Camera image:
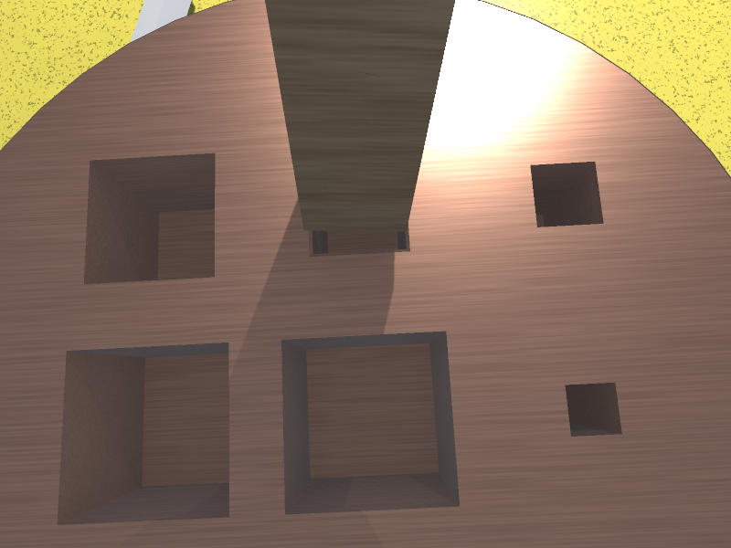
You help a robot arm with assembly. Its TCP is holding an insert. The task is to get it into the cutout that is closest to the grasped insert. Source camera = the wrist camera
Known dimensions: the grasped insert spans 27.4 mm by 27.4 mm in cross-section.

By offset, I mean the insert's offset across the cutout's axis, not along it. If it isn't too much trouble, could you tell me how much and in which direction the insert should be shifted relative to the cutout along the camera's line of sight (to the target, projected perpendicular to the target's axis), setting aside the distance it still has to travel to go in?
1 mm toward the camera
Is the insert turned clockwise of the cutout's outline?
Yes.
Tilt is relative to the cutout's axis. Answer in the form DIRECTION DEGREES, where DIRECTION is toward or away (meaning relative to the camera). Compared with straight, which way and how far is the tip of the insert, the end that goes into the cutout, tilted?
toward 11.2
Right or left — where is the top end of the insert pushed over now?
It is pushed over to the right.
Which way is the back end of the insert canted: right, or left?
It's canted right.
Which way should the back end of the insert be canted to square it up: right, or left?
It should be canted left.
